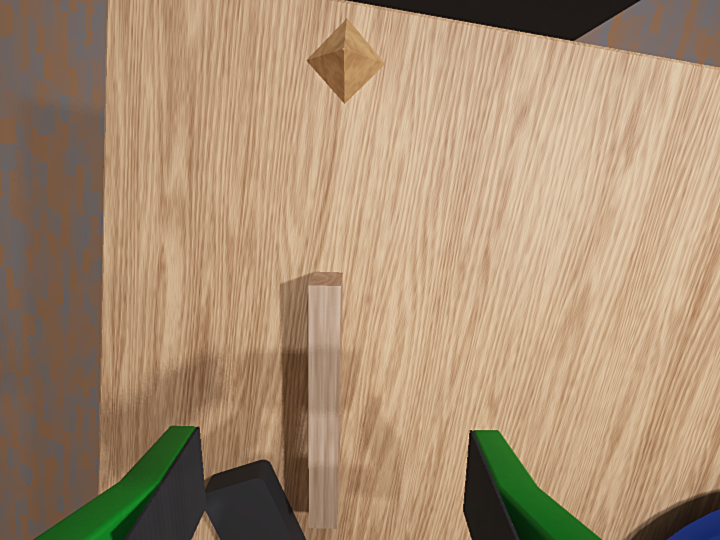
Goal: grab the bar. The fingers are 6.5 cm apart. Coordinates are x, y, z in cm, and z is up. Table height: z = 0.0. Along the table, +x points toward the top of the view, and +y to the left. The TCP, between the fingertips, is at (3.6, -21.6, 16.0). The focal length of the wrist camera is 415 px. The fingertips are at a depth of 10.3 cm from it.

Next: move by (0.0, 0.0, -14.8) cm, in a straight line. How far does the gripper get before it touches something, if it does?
All the way
